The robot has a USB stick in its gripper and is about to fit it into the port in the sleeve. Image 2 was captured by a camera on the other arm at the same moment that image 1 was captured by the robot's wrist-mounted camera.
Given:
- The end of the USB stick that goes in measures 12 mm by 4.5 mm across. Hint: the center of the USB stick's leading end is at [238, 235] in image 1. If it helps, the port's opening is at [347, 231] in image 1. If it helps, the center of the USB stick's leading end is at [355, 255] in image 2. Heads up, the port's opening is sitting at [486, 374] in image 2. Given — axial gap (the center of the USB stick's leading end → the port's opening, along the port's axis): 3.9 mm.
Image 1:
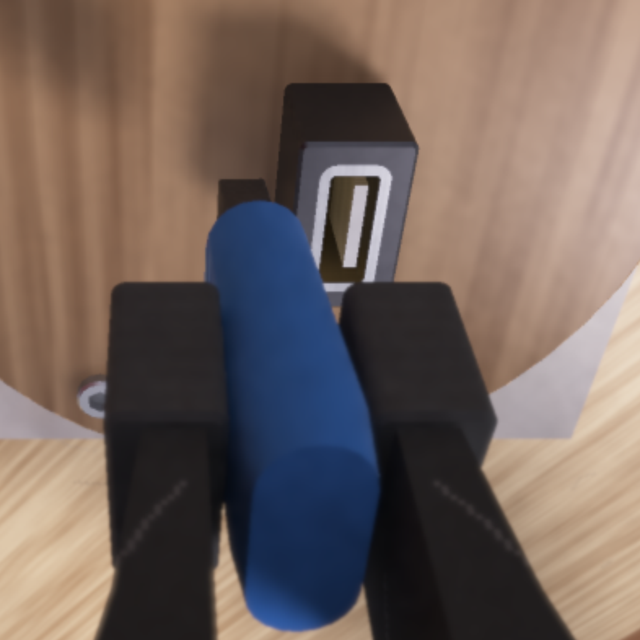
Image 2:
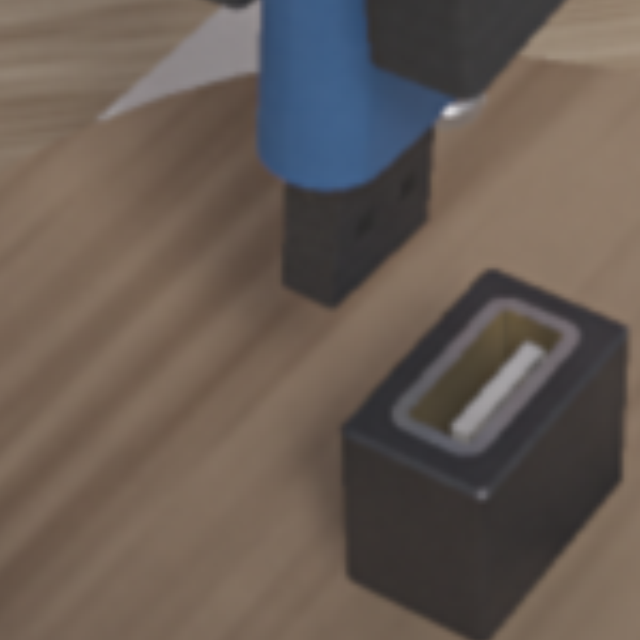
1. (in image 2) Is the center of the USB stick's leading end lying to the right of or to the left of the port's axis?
left
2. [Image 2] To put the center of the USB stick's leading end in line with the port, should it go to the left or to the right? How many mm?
8.8 mm right
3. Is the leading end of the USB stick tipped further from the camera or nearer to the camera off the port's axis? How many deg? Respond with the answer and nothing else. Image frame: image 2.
2° nearer
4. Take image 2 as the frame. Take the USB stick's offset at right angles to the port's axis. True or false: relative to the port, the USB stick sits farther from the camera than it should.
True
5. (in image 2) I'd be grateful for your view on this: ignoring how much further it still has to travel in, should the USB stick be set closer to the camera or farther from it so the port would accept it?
closer
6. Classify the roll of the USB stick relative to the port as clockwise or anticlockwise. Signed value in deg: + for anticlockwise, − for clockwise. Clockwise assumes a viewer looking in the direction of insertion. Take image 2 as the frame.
0
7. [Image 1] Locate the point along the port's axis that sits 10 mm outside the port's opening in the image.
[363, 283]
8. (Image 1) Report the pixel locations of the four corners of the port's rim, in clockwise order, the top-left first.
[330, 175], [381, 175], [363, 282], [316, 282]
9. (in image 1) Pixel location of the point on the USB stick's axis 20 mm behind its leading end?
[262, 340]
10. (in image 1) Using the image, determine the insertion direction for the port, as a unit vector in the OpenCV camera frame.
[0.00, -0.66, 0.75]
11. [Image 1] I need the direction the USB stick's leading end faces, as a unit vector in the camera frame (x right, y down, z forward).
[-0.03, -0.60, 0.80]
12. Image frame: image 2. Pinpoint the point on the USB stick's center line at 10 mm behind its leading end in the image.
[361, 142]
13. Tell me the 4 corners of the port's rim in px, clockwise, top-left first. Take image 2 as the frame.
[503, 306], [567, 334], [468, 446], [404, 416]
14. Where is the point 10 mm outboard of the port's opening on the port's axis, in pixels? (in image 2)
[487, 267]
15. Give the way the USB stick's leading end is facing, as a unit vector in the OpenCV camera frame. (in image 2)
[0.01, 0.77, 0.64]
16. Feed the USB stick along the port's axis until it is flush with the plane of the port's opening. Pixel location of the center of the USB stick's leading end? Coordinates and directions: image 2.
[356, 295]
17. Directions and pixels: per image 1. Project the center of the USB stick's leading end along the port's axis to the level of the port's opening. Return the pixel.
[236, 216]
